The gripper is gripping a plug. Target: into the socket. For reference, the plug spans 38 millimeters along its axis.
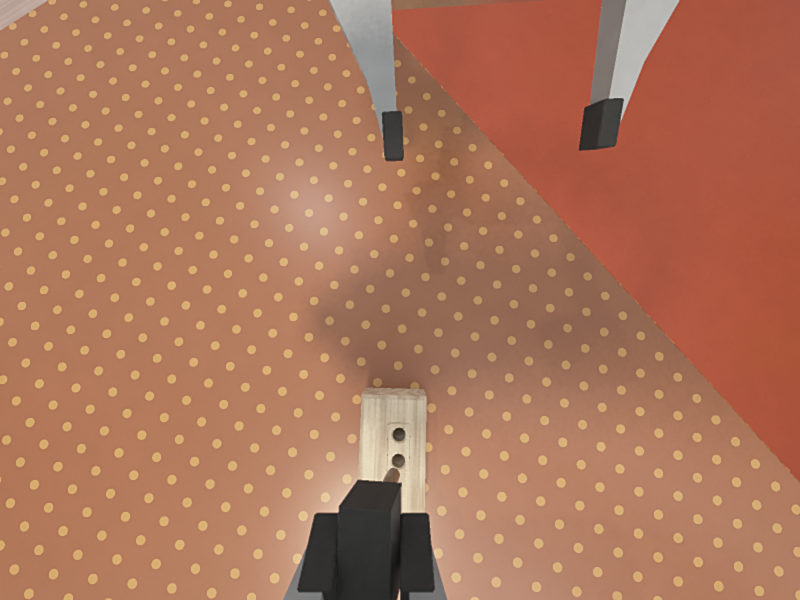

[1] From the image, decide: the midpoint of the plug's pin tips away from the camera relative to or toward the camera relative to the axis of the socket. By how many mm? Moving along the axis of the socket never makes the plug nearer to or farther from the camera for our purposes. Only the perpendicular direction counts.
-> Away, 2 mm
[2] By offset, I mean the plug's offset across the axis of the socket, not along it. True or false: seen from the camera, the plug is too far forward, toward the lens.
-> False
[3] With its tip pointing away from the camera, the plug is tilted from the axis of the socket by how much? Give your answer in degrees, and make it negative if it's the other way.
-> +1
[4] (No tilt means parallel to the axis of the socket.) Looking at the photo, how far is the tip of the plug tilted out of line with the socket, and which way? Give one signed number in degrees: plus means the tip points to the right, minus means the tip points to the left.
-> 10°
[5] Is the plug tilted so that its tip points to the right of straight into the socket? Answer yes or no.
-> yes
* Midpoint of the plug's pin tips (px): (393, 493)
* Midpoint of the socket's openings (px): (398, 448)
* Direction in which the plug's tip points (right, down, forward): [0.17, 0.14, 0.98]
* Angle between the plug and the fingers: 36°
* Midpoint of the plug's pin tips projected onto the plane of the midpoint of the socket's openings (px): (395, 451)
